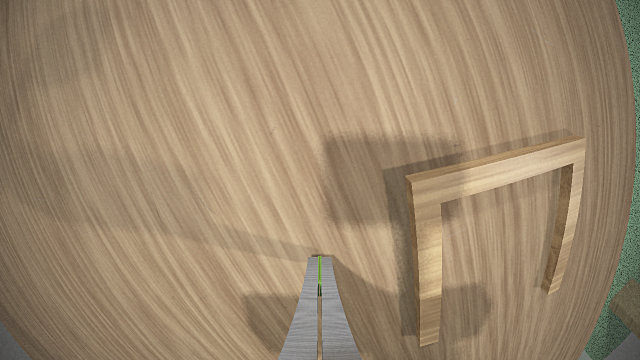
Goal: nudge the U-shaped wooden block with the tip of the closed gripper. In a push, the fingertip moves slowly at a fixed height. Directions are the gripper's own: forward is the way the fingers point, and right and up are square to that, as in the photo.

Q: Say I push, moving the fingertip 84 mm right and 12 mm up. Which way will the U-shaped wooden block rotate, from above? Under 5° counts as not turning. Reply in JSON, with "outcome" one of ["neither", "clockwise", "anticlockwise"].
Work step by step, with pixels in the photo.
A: The push goes from [319, 262] to [459, 239].
In the photo, it goes mostly right.
The center of mass is at [510, 227].
The push's line passes through the center of mass.
Pushing right, through the center of mass, slides it with almost no turn.
Answer: {"outcome": "neither"}

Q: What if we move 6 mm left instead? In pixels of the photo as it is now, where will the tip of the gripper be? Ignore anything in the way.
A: [309, 262]

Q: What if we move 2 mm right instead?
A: [323, 262]
